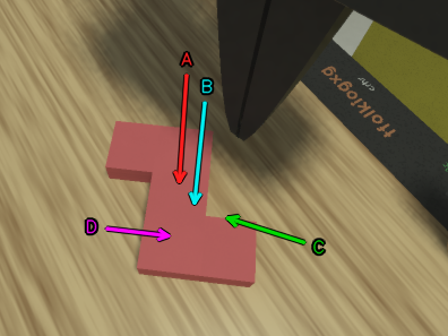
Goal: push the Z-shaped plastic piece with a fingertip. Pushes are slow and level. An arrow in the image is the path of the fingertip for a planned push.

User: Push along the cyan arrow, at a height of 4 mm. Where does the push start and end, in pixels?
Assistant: From [204, 102] to [194, 203]

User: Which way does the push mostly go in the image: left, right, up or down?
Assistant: down

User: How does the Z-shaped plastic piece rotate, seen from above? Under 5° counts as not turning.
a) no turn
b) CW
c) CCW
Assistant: b
